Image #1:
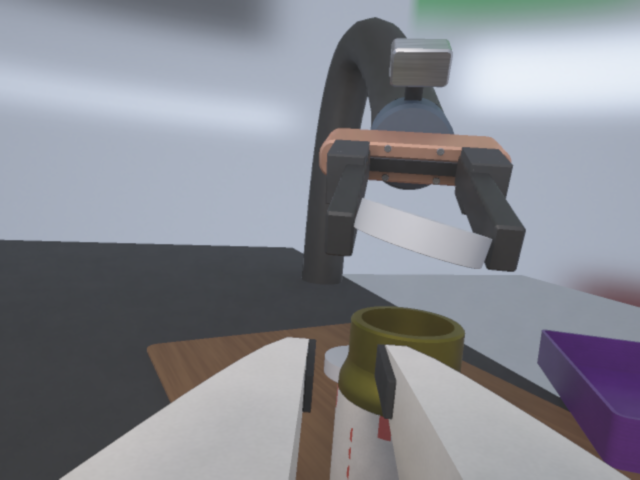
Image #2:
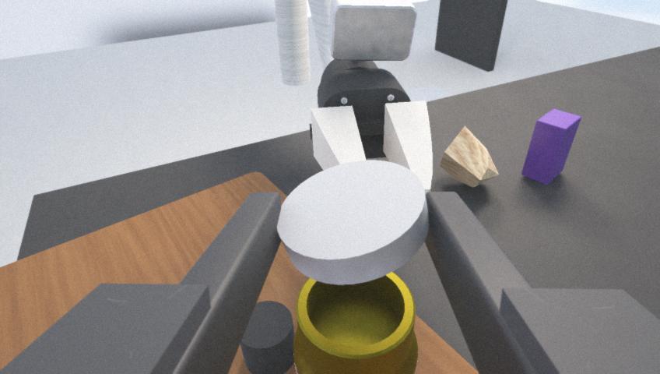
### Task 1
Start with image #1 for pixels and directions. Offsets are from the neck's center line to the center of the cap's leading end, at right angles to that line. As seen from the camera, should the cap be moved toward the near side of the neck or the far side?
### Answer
far
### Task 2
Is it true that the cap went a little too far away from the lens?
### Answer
No
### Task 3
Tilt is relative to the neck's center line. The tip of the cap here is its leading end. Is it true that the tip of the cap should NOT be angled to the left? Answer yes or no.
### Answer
yes
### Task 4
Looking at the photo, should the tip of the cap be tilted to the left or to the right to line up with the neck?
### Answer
To the right.
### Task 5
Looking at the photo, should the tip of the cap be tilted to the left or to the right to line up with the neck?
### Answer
To the right.
